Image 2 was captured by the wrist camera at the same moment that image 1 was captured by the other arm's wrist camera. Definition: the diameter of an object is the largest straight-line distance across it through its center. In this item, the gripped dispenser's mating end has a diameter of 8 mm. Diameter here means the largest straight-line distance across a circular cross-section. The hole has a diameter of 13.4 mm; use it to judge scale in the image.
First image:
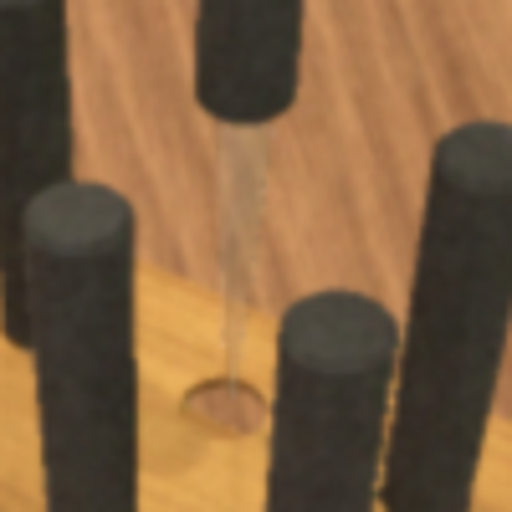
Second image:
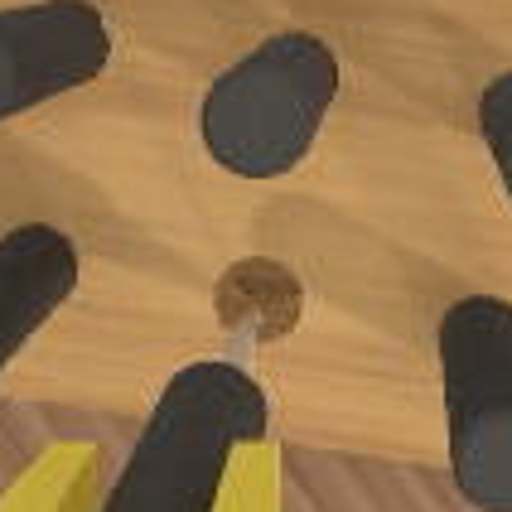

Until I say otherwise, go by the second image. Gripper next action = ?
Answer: It's lined up and straight, so push it straight in.
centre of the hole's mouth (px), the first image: (223, 408)
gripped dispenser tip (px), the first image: (231, 395)
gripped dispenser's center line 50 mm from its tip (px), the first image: (244, 117)
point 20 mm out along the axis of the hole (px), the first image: (227, 309)
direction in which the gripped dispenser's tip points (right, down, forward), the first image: [0.05, 0.58, 0.81]
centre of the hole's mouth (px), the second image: (258, 300)
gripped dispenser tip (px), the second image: (253, 312)
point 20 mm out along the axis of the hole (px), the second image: (246, 332)
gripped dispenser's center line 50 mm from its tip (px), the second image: (216, 405)
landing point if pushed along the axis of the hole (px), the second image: (254, 309)
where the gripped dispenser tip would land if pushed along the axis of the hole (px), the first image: (230, 404)
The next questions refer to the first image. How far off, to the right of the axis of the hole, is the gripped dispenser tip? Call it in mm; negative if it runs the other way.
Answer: 1
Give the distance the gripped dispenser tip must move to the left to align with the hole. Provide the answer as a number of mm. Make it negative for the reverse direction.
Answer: 1
